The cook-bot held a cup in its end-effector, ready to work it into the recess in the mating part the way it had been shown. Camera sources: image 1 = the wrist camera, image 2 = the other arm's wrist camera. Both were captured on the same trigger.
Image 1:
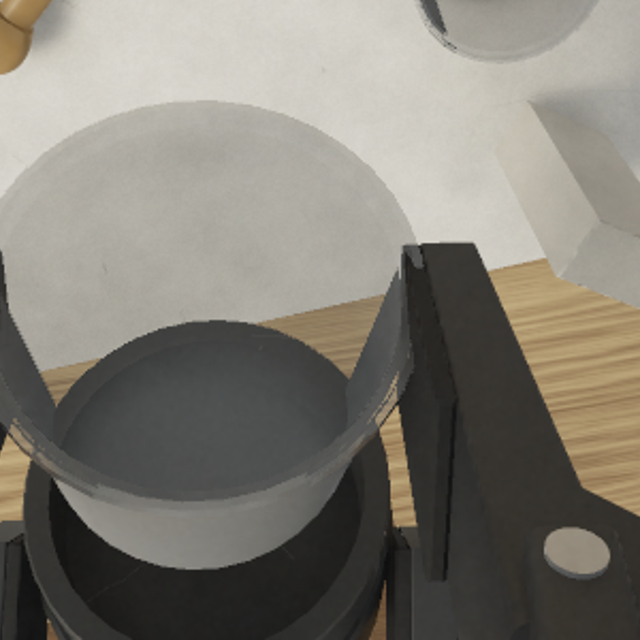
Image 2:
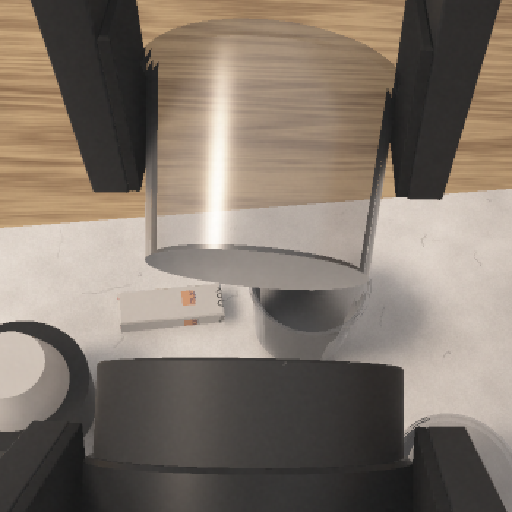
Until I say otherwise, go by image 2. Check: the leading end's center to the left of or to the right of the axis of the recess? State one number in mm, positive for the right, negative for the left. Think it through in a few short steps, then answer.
Leading end at (257, 272), recess at (252, 366)
Gap along the axis ≈ 17.8 mm
Pushed straight in, it lands at (255, 367)
Its miss has a component of 2.8 px to the right
Scale that way ≈ 5.52 px/mm
Offset = 2.8 / 5.52 = 0.5 mm
Answer: 0.5
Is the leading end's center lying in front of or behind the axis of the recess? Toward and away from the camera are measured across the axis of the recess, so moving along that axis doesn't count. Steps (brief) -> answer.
Image 2: leading end at (257, 272), recess at (252, 366)
Image 1: leading end at (202, 411), recess at (207, 483)
Let g be the gap along the axis, d the offset away from image 2's camera, and s the offset to the right in image 2
s ≈ 0.5 mm
In image 2 it looks 17.6 mm out along the axis: 1.0 g - 0.05 d = 17.6
In image 1 it looks 9.3 mm out along the axis: 0.34 g + 0.93 d - 0.16 s = 9.3
Solving: g = 17.8 mm, d = 3.6 mm
Answer: Behind
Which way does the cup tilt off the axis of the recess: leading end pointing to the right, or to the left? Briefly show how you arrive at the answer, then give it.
Leading end at (257, 272)
30 mm back along its center line: (270, 117)
If it were straight, that would be at (261, 117)
The difference has a component of 9.4 px to the right
At about 5.25 px/mm, that's 9.4 / 5.25 = 1.8 mm
Its back end leans asin(1.8 / 30) = 3° that way, so its leading end points to the left
Answer: Left
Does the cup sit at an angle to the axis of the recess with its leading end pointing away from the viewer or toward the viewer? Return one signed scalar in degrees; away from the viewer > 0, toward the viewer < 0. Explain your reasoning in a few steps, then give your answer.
Leading end at (257, 272)
30 mm back along its center line: (270, 117)
If it were straight, that would be at (261, 117)
The difference has a component of 0.6 px toward the viewer
At about 1.97 px/mm, that's 0.6 / 1.97 = 0.3 mm
Its back end leans asin(0.3 / 30) = 1° that way, so its leading end points away from the viewer
Answer: 1
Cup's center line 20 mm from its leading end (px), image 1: (201, 346)
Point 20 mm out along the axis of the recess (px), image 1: (197, 430)
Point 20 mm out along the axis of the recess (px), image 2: (255, 256)
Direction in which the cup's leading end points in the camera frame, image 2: [-0.07, 0.99, -0.10]
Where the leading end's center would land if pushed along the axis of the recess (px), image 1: (211, 459)
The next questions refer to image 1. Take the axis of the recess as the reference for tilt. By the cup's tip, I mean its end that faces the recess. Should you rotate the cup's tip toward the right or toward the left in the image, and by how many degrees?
Toward the right, 3°
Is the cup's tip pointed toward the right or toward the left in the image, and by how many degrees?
Toward the left, 3°
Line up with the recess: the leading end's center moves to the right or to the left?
Left
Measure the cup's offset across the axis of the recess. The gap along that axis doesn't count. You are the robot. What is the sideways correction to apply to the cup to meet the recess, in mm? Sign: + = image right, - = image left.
-1.1 mm
